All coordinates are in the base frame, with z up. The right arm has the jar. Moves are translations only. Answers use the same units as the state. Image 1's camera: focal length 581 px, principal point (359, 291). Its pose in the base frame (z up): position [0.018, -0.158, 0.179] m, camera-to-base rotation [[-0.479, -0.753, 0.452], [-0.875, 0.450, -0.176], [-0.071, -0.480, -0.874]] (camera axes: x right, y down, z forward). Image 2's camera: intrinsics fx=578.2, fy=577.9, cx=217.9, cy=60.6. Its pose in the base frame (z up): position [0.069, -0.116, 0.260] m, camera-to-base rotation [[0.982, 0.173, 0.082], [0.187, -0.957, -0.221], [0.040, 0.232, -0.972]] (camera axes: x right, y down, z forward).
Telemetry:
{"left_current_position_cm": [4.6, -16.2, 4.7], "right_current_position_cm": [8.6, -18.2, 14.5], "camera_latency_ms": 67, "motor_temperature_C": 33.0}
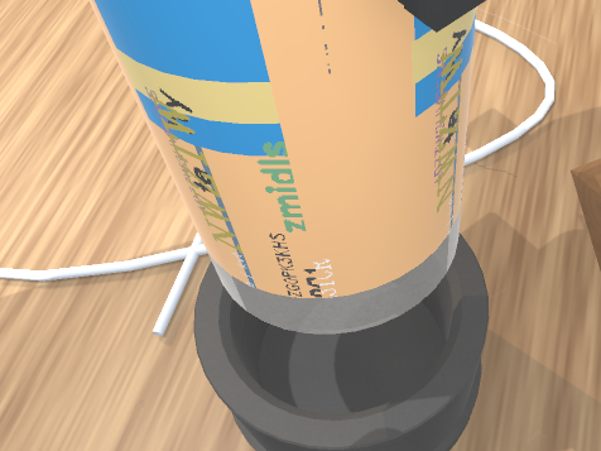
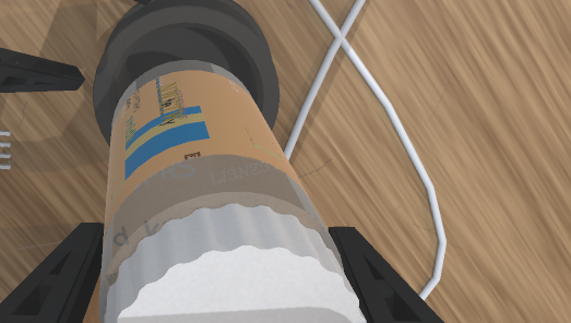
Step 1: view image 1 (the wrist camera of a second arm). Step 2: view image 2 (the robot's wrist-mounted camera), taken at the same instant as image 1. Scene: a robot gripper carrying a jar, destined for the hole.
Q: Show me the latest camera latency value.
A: 67 ms
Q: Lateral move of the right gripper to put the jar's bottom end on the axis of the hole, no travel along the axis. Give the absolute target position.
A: [8.6, -18.0, 14.5]
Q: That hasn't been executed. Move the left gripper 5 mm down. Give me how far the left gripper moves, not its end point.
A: [0.0, 0.0, -0.5]
